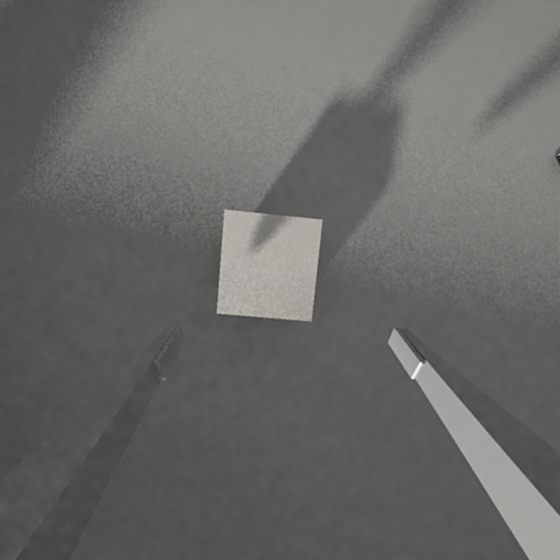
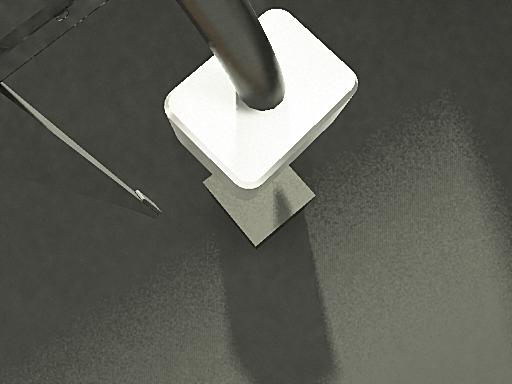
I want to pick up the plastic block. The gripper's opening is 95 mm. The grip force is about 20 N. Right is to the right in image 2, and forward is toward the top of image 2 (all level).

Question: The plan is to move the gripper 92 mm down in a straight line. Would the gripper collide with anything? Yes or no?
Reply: Yes
